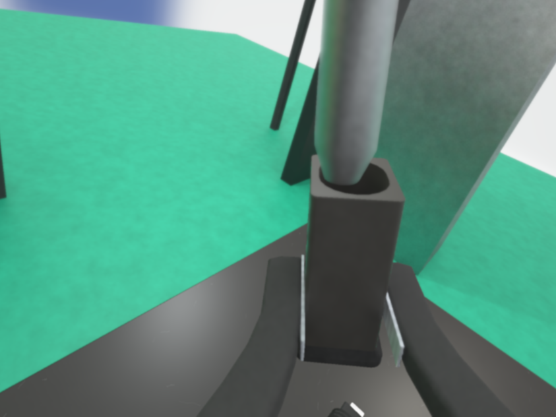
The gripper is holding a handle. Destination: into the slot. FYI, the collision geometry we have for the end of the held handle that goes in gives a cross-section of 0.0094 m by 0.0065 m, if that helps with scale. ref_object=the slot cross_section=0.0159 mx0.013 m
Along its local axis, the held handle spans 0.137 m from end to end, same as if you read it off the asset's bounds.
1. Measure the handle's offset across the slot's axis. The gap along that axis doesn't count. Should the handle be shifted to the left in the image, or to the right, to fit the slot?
It should be shifted to the right.

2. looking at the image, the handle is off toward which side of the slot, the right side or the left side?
the left side

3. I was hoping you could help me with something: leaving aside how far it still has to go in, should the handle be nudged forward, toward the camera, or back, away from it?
back
